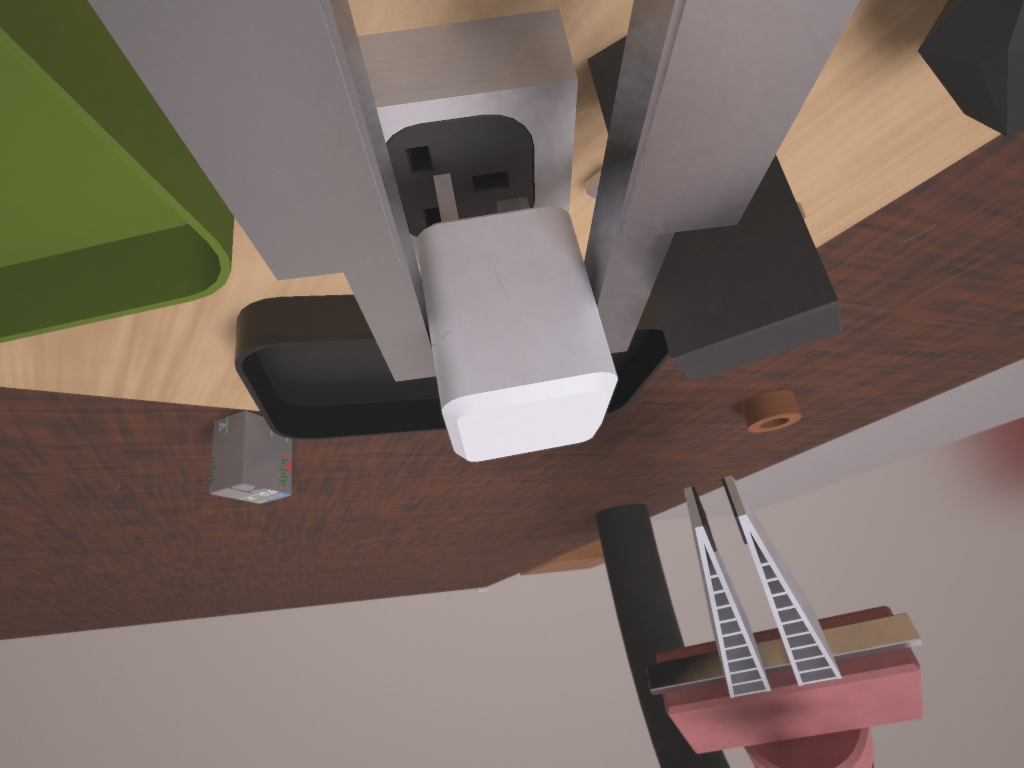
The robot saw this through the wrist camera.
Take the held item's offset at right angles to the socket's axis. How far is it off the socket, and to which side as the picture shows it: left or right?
4.5 mm to the right
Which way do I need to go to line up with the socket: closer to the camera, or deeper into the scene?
Closer to the camera.
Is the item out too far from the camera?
Yes
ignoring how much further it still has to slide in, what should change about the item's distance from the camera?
make it closer
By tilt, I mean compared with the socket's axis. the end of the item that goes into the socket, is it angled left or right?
left
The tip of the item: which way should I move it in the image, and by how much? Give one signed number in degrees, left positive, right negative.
-3°
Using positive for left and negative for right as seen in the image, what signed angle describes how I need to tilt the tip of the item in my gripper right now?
-3°
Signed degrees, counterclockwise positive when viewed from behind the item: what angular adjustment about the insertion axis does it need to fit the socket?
+2
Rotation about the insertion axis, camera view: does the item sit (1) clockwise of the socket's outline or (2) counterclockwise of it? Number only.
1
